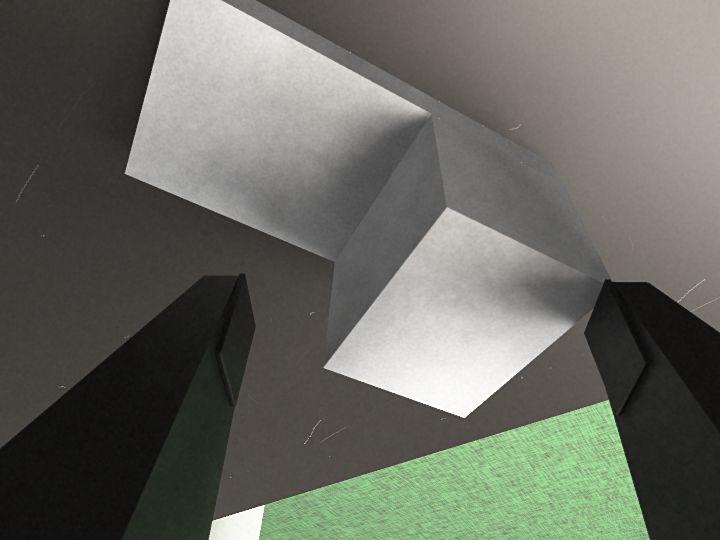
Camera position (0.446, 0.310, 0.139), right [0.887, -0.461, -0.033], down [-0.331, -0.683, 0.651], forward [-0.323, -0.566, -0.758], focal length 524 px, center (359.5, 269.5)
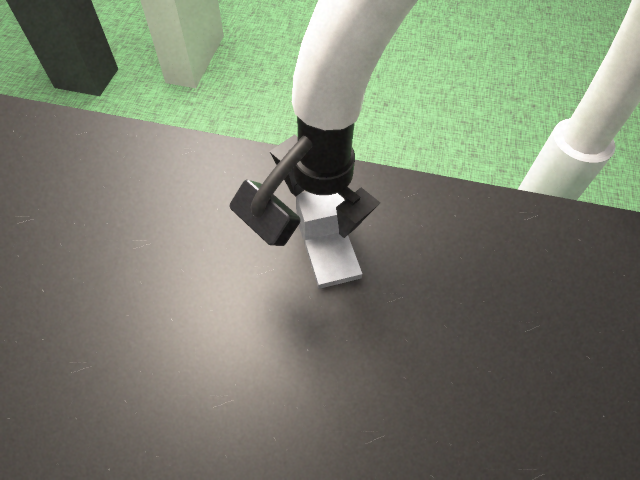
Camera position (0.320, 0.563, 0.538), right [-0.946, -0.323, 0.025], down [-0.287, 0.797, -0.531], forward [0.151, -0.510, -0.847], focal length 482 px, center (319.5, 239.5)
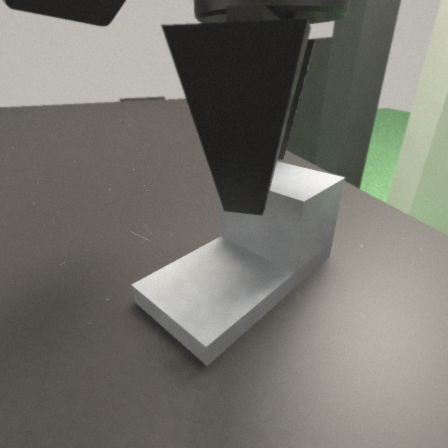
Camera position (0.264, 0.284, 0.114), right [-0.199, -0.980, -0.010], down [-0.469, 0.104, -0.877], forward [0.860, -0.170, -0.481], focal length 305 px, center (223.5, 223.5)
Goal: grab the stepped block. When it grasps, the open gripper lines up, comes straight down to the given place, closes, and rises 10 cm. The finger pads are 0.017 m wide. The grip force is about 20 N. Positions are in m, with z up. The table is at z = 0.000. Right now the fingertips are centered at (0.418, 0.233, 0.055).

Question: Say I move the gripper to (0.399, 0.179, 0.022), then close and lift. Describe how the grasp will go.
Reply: It slips out as the fingers close.

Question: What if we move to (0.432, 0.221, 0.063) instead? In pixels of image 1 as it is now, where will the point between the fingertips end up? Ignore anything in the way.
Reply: (505, 346)

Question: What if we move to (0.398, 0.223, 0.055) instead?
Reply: (364, 353)

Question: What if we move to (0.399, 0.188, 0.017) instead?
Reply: (416, 326)

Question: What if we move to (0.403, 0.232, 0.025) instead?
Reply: (367, 246)
